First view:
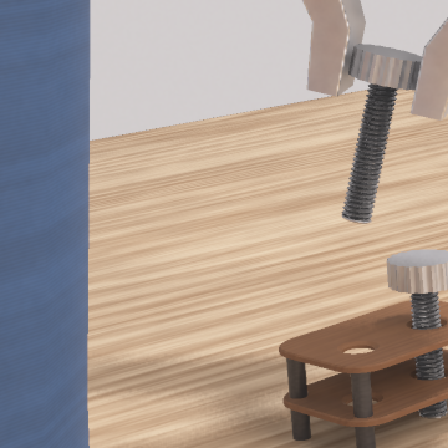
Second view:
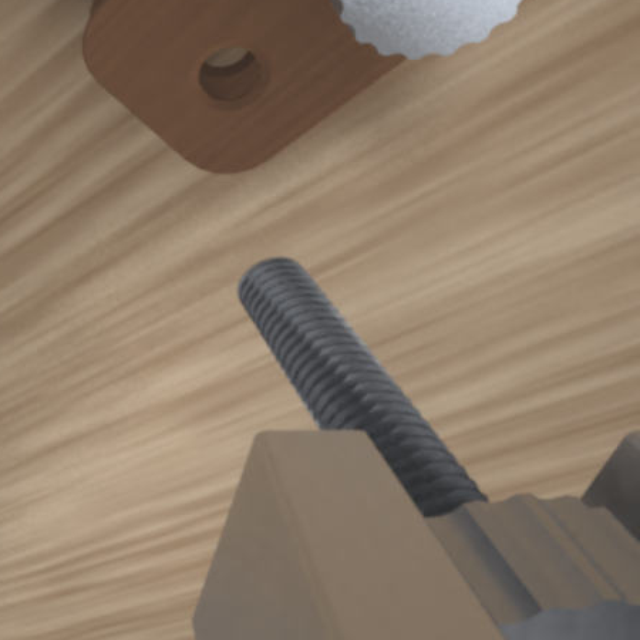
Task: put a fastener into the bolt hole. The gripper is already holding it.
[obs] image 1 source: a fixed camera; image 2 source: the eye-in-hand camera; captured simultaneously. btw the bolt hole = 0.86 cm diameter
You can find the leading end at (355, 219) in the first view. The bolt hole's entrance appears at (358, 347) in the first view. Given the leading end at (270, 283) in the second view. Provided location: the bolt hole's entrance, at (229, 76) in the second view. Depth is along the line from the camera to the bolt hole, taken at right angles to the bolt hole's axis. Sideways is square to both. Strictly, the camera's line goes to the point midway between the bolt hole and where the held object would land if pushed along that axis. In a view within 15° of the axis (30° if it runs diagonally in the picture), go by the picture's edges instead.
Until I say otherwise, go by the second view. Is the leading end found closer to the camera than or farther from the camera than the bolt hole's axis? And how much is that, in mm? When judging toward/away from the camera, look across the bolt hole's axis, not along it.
Farther, 11 mm
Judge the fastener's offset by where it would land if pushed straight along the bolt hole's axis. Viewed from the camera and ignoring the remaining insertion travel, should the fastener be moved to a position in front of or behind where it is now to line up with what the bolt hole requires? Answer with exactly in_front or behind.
in_front
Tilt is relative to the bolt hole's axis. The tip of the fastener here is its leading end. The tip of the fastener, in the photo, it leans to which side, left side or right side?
left
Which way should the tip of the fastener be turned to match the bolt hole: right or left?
Right
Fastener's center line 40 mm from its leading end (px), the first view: (387, 67)
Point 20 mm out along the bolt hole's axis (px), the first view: (352, 272)
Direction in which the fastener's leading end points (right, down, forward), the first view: [-0.19, 0.97, 0.12]
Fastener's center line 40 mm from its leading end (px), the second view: (514, 628)
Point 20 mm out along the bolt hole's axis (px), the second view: (241, 134)
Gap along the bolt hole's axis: 37 mm
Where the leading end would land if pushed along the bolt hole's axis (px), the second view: (242, 143)
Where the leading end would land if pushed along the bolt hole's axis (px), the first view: (367, 359)
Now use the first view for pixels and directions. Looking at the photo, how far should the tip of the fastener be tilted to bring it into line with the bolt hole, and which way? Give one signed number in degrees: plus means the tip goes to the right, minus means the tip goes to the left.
16°
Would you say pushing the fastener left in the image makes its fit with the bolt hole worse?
No
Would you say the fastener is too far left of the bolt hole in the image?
No
